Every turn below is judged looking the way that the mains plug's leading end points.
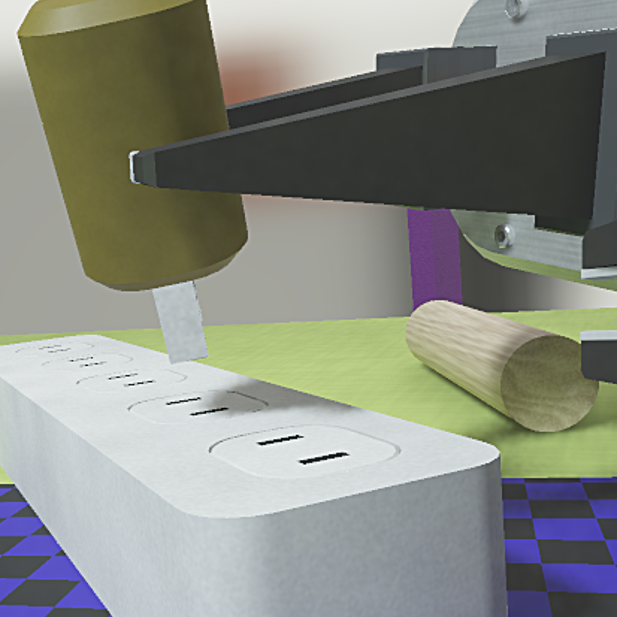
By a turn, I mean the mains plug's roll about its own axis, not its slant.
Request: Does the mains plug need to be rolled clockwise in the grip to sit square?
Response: No
